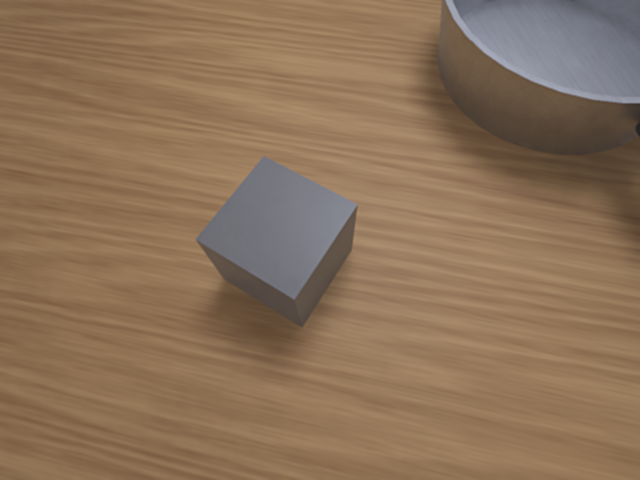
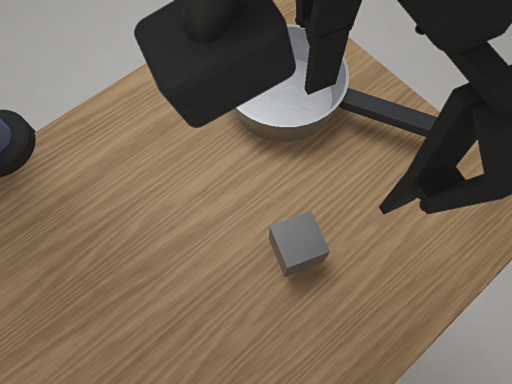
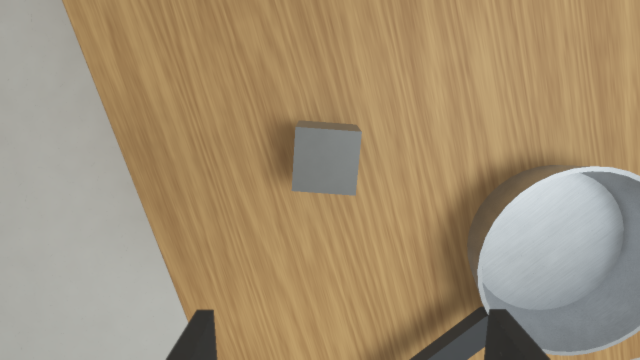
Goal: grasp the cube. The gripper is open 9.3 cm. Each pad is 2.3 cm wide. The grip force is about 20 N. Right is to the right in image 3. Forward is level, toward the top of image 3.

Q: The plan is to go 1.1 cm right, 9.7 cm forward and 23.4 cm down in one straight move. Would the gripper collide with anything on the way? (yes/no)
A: yes
